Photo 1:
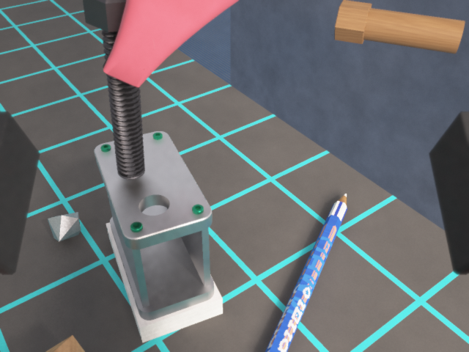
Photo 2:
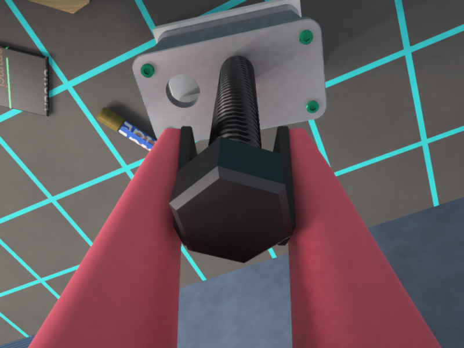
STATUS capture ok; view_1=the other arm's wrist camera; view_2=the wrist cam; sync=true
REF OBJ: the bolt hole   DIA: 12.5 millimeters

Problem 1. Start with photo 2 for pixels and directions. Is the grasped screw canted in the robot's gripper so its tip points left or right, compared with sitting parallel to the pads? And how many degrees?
Right, 1°

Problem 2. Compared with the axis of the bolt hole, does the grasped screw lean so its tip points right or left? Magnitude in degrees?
0°

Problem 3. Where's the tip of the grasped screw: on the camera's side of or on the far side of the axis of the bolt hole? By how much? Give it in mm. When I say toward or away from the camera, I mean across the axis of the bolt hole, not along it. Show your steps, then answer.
Photo 2: tip at (237,71), bolt hole at (182,91)
Photo 1: tip at (131,171), bolt hole at (154,204)
Let g be the gap along the axis, d the offset away from photo 2's camera, and s the offset to the right in photo 2
s ≈ 17.2 mm
In photo 2 it looks -13.8 mm out along the axis: 0.33 g + 0.93 d - 0.18 s = -13.8
In photo 1 it looks 15.5 mm out along the axis: 0.74 g - 0.17 d + 0.65 s = 15.5
Solving: g = 3.0 mm, d = -12.6 mm
=> Camera's side, 12.6 mm

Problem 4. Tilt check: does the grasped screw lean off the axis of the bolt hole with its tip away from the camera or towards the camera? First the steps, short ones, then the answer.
If it were straight, the grasped screw would be seen about 15° from end-on
It's seen about 18° from end-on
Its rear end leans 18 - 15 = 3° away from the camera, so its tip points towards the camera
=> Towards

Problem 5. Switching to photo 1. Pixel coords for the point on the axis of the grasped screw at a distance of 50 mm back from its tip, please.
(121,64)

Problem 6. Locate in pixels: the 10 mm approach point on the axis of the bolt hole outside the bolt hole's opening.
(151,186)

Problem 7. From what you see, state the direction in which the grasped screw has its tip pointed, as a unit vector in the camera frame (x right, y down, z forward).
[-0.07, 0.77, 0.64]

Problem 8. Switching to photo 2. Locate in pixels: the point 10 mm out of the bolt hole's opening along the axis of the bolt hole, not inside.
(179,100)

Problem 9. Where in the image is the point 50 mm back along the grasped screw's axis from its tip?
(235,142)

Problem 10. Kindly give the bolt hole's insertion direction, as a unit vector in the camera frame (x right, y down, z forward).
[0.00, -0.51, 0.86]

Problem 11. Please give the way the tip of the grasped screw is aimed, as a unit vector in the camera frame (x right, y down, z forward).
[0.01, -0.56, 0.83]

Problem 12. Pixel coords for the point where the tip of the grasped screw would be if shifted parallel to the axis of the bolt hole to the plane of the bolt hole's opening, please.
(237,69)

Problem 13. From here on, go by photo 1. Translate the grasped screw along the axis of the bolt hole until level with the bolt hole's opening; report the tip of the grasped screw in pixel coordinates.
(132,176)

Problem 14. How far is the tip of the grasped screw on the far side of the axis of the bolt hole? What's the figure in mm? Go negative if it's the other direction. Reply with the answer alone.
20.0

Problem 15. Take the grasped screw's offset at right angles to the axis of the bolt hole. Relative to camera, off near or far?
Far

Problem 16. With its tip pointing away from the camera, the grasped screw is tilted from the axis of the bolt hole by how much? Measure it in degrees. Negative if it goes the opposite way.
1
